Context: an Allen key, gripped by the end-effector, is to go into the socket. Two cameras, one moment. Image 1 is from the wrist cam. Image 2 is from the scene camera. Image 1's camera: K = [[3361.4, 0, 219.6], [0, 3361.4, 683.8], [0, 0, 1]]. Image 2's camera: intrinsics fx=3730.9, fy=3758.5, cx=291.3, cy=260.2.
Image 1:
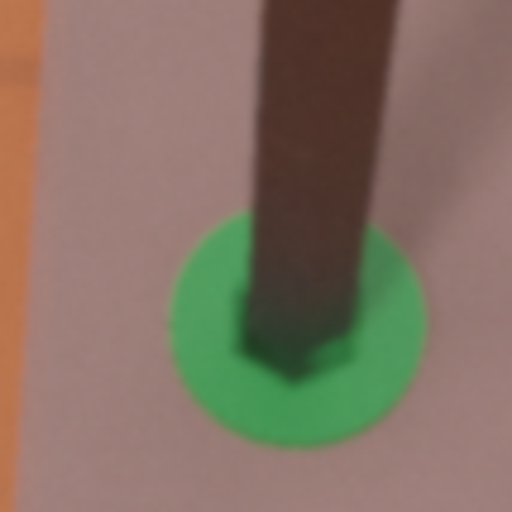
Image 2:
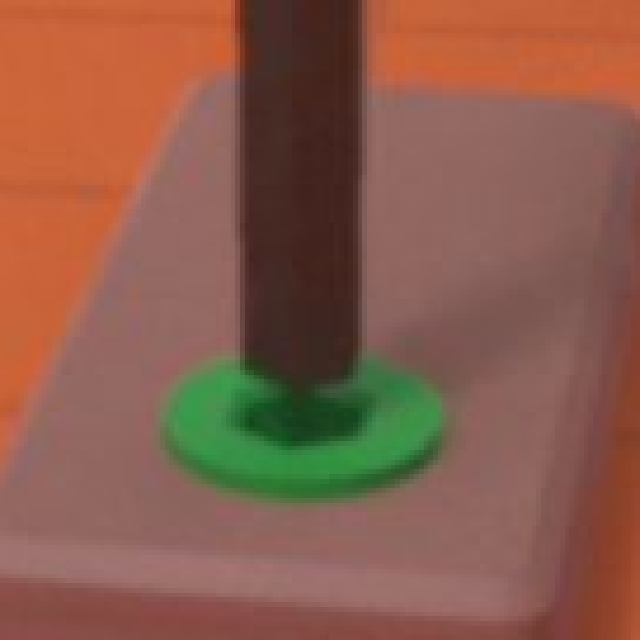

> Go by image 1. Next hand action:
Roll the Allen key 3° clockwise, as seen from its rear end. Then push it straight in.
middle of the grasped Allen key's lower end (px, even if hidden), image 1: (299, 304)
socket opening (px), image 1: (297, 320)
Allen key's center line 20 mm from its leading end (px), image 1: (310, 192)
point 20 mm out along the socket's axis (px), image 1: (310, 205)
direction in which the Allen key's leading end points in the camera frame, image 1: [-0.01, 0.23, 0.97]
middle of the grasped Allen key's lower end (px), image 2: (301, 366)
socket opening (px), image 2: (301, 411)
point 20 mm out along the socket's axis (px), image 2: (303, 105)
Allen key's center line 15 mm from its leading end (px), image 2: (301, 138)
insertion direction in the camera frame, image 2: [0.00, 0.90, 0.43]
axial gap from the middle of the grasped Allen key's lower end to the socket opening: 3 mm
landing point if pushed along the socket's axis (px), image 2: (301, 411)
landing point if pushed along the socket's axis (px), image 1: (297, 320)
